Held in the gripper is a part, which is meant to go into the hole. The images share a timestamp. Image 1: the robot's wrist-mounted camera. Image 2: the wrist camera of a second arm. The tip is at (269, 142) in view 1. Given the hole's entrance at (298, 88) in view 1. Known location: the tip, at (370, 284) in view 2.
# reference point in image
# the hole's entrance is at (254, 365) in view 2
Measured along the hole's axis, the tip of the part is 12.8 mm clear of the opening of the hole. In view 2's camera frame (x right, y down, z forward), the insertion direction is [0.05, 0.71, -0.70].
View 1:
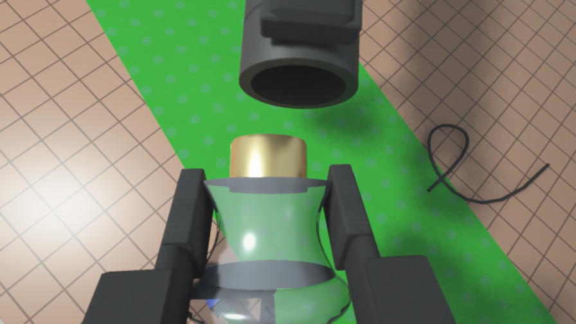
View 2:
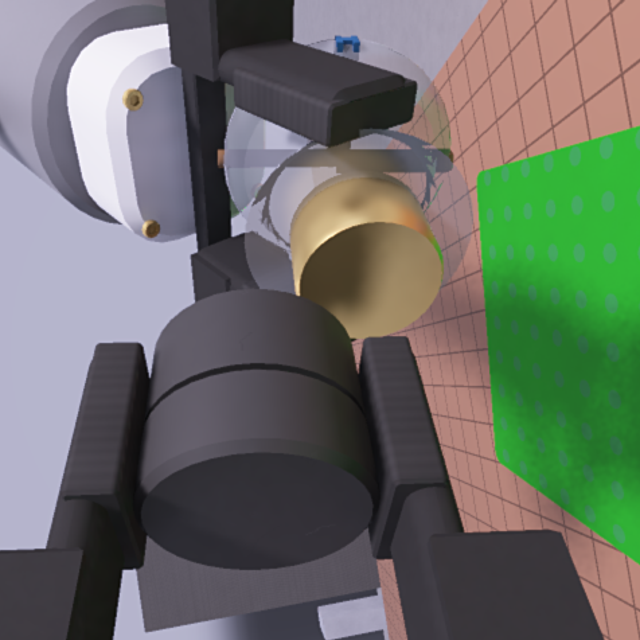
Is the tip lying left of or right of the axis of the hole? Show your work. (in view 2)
Tip at (370, 284), hole at (254, 365)
Gap along the axis ≈ 12.8 mm
Pushed straight in, it lands at (381, 331)
Its miss has a component of 129.9 px right
Scale that way ≈ 5.57 px/mm
Offset = 129.9 / 5.57 = 23.3 mm
Answer: Right

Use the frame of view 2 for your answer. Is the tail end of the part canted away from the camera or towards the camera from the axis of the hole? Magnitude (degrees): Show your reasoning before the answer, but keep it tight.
Tip at (370, 284)
50 mm back along its center line: (338, 167)
If it were straight, that would be at (339, 156)
The difference has a component of 10.4 px away from the camera
At about 3.64 px/mm, that's 10.4 / 3.64 = 2.9 mm
Its tail end leans asin(2.9 / 50) = 3° that way, so its tip points towards the camera
Answer: Away, 3°

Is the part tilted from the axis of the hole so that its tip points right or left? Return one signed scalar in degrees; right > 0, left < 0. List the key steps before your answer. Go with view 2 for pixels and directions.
Tip at (370, 284)
50 mm back along its center line: (338, 167)
If it were straight, that would be at (339, 156)
The difference has a component of 2.0 px left
At about 4.01 px/mm, that's 2.0 / 4.01 = 0.5 mm
Its tail end leans asin(0.5 / 50) = 1° that way, so its tip points right
Answer: 1

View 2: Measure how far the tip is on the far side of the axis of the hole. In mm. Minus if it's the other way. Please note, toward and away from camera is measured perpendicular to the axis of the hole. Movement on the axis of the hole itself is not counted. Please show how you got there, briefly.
View 2: tip at (370, 284), hole at (254, 365)
View 1: tip at (269, 142), hole at (298, 88)
Let g be the gap along the axis, d the offset away from view 2's camera, and s the offset to the right in view 2
s ≈ 23.3 mm
In view 2 it looks 14.9 mm out along the axis: 0.73 g - 0.67 d + 0.1 s = 14.9
In view 1 it looks -9.8 mm across the axis (right is positive): 0.98 d - 0.22 s = -9.8
Solving: g = 12.8 mm, d = -4.8 mm
Answer: -4.8

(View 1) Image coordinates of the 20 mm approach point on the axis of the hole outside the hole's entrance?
(294, 151)

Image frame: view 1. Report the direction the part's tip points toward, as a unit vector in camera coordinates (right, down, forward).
[0.00, -0.99, 0.15]

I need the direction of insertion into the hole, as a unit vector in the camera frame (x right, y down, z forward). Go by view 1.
[0.06, -0.99, 0.15]

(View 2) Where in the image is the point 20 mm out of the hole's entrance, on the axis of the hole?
(253, 294)

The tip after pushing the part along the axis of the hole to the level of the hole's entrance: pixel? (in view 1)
(271, 110)
